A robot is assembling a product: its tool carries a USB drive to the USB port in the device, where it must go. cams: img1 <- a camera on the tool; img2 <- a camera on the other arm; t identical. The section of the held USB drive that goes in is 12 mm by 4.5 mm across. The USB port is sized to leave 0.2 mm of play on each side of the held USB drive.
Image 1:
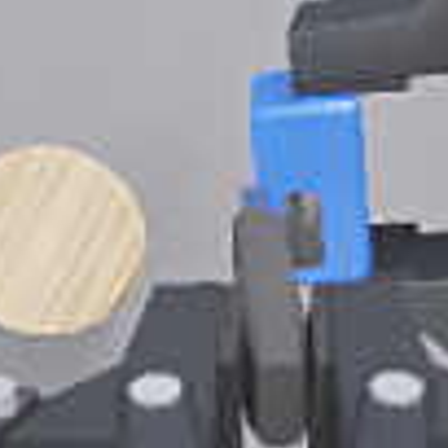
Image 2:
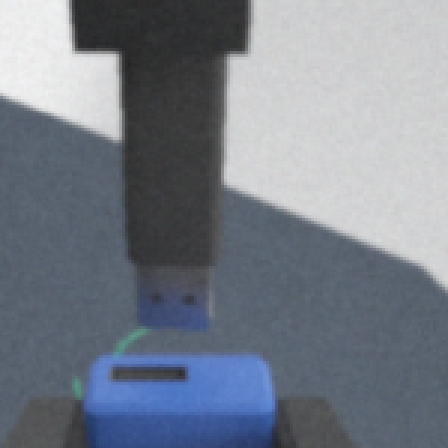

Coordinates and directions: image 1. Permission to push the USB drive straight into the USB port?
No. Swing the USB drive's rear end 4° left, pivoting on its tip. Twist it 5° counterclockwise, as seen from its rear end. Move the USB drive 7.7 mm right and 3.7 mm away from the camera. Then guide it straight in.
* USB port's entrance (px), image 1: (305, 230)
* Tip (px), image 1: (255, 223)
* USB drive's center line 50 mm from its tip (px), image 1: (278, 389)
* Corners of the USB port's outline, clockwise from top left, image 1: (285, 195), (317, 192), (323, 265), (292, 268)
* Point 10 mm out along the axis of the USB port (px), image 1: (306, 256)
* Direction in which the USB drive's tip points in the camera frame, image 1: [-0.05, -0.47, 0.88]
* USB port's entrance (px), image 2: (148, 374)
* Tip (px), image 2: (174, 323)
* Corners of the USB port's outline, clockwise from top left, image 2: (111, 366), (186, 366), (186, 381), (109, 381)
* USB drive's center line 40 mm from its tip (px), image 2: (173, 62)
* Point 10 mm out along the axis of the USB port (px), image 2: (147, 318)
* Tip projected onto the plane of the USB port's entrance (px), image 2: (174, 352)
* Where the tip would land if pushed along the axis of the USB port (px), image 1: (255, 209)
